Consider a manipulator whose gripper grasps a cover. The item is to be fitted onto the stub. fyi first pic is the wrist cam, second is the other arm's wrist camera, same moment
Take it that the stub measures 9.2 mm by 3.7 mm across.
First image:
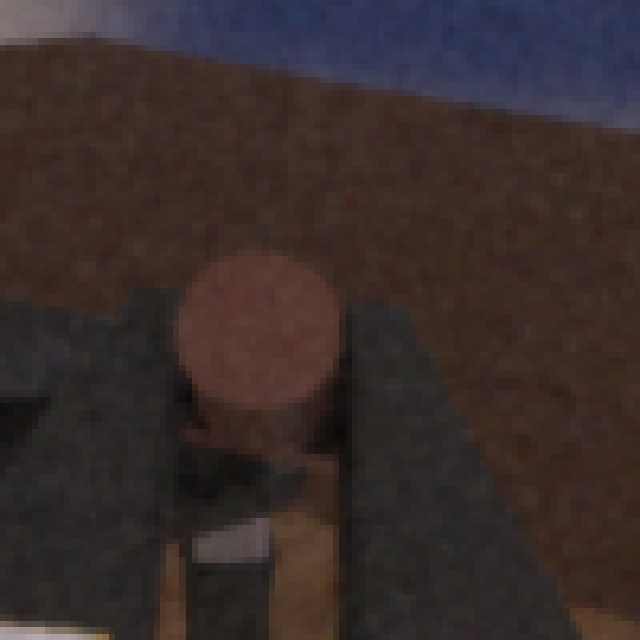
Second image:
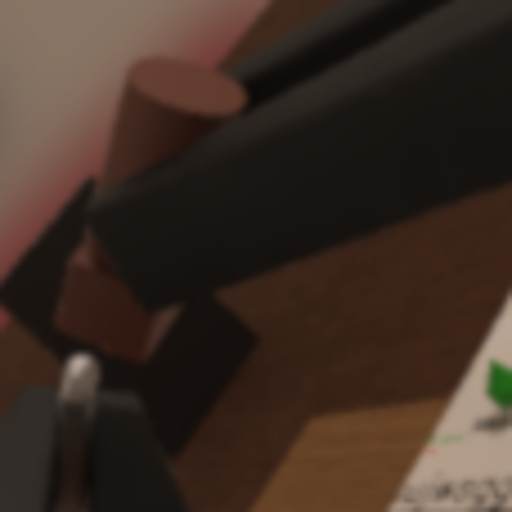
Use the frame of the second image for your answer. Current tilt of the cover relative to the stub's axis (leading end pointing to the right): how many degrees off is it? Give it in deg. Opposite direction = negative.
-9.1

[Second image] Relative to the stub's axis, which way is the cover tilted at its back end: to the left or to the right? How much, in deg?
Right, 9.1°

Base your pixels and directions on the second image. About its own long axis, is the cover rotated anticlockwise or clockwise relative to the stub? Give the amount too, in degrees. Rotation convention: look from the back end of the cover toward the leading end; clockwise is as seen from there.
Clockwise, 15.4°

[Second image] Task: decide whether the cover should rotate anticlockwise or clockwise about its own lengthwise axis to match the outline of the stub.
Anticlockwise

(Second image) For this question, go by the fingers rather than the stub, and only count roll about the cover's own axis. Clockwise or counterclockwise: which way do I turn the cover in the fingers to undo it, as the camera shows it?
counterclockwise

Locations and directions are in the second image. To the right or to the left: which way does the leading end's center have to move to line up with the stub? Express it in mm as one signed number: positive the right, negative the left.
-4.2

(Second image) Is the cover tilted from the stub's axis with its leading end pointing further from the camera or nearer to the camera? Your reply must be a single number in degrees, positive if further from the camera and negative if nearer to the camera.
+4.5

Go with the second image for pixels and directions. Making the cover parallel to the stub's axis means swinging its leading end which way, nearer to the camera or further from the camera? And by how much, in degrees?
Nearer, 4.5°

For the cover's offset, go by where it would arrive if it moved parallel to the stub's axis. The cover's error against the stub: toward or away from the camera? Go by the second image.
Away

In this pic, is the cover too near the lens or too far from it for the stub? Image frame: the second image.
Too far
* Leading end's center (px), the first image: (271, 403)
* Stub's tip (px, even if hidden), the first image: (232, 389)
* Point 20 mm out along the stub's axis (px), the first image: (234, 307)
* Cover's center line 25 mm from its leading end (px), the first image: (260, 343)
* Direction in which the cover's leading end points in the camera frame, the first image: [0.01, 0.47, 0.88]
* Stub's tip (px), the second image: (80, 373)
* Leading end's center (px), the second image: (121, 313)
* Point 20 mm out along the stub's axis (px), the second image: (91, 217)
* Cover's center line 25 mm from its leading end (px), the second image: (175, 123)
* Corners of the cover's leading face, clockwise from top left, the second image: (104, 265), (186, 298), (141, 366), (51, 329)
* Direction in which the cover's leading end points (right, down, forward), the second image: [-0.24, 0.88, 0.41]
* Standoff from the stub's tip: 6.5 mm
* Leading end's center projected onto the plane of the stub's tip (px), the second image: (117, 361)
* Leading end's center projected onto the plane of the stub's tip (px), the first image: (269, 426)
